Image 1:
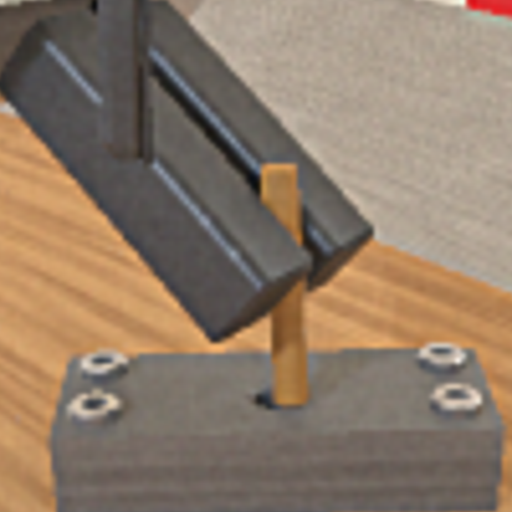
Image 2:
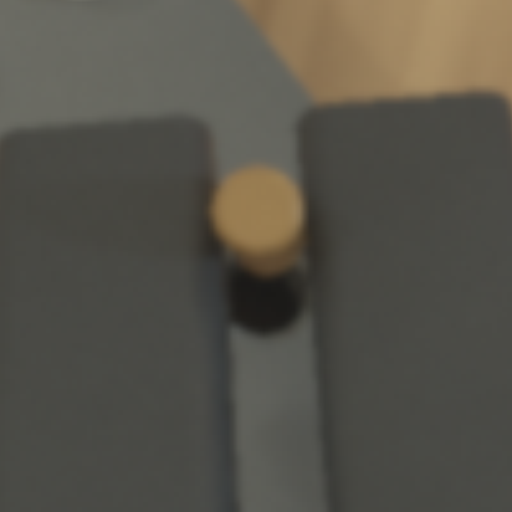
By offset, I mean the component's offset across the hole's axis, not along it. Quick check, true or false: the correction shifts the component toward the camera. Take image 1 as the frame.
False

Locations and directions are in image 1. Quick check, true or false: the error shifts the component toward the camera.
True

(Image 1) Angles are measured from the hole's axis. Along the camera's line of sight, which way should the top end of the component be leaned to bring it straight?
Toward the camera

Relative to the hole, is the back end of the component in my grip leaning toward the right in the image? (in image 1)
No

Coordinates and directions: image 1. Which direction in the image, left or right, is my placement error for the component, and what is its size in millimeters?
Right, 3 mm

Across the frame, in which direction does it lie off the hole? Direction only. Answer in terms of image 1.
right

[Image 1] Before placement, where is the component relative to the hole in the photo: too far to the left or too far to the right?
It's too far to the right.
